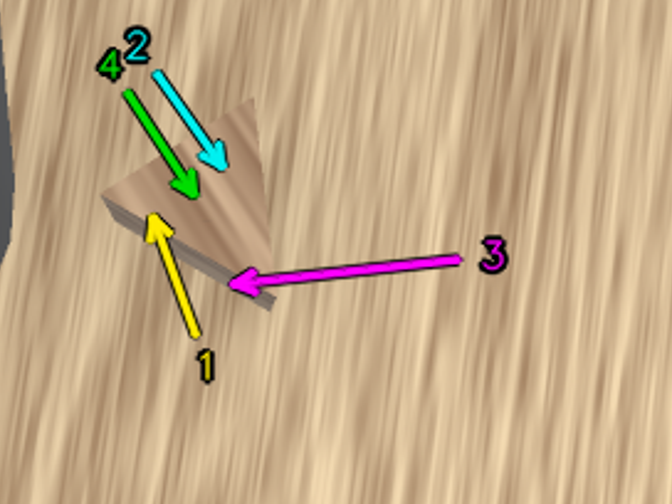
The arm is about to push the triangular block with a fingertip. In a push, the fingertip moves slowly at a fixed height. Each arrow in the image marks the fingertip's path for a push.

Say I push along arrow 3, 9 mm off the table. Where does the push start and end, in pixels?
From [457, 259] to [234, 284]

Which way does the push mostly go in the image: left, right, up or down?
left

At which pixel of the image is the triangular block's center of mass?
[210, 210]

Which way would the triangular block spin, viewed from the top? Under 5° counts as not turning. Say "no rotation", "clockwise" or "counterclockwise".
clockwise
